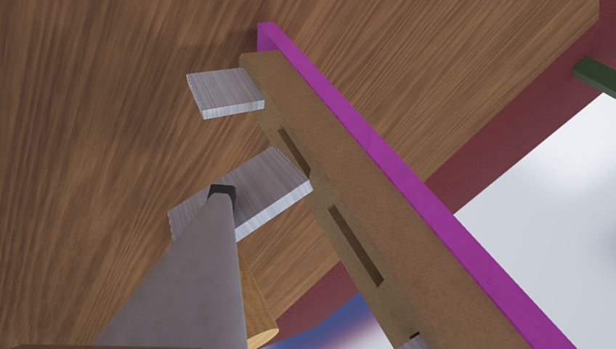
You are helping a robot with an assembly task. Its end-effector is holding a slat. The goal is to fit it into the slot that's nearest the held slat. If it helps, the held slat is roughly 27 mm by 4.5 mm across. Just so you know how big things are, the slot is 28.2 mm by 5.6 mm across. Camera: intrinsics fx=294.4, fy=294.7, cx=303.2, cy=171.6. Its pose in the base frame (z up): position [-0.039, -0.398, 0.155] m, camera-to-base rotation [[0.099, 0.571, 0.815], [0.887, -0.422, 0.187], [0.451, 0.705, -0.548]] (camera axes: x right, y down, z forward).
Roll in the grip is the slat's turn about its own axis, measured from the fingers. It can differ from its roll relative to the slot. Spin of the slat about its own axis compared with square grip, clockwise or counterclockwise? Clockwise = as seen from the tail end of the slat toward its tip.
Counterclockwise
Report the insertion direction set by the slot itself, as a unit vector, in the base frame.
[0.26, 0.96, 0.00]
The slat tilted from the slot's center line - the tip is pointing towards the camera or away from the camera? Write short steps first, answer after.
If it were straight, the slat would be seen about 69° from end-on
It's seen about 81° from end-on
Its tail end leans 81 - 69 = 12° away from the camera, so its tip points towards the camera
Answer: Towards
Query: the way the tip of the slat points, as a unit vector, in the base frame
[-0.09, 0.99, -0.11]
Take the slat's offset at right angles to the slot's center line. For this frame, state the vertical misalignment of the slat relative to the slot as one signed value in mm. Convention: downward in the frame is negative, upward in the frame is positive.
-5.8 mm
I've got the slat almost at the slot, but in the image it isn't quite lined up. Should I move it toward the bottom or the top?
top
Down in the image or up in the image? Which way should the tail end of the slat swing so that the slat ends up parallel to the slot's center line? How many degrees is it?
18 deg up
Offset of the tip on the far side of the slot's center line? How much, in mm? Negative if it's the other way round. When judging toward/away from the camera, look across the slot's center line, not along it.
-11.7
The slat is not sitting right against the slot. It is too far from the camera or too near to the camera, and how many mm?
Too near to the camera, by 11.7 mm.
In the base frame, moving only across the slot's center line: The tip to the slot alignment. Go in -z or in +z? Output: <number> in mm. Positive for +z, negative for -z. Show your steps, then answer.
Move down in the image ≈ -5.8 mm, along [0.63, -0.17, 0.76]
Move away from the camera ≈ 11.7 mm, along [0.73, -0.20, -0.65]
z: -5.8 × 0.76 + 11.7 × -0.65 = -12.0 mm
Answer: -12.0
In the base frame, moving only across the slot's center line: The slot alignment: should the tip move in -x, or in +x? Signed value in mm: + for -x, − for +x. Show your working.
Move down in the image ≈ -5.8 mm, along [0.63, -0.17, 0.76]
Move away from the camera ≈ 11.7 mm, along [0.73, -0.20, -0.65]
x: -5.8 × 0.63 + 11.7 × 0.73 = 4.9 mm
Answer: -4.9
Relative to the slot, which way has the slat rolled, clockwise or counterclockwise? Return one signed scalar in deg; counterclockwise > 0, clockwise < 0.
20
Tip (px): (291, 165)
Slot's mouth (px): (292, 147)
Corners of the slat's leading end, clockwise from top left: (273, 144), (308, 179), (313, 190), (278, 153)
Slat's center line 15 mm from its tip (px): (253, 190)
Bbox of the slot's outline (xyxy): [276, 119, 311, 179]
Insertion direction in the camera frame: [0.88, -0.26, 0.40]
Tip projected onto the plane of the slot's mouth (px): (309, 160)
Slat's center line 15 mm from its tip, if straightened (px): (248, 177)
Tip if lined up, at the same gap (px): (276, 152)
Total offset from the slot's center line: 13.1 mm
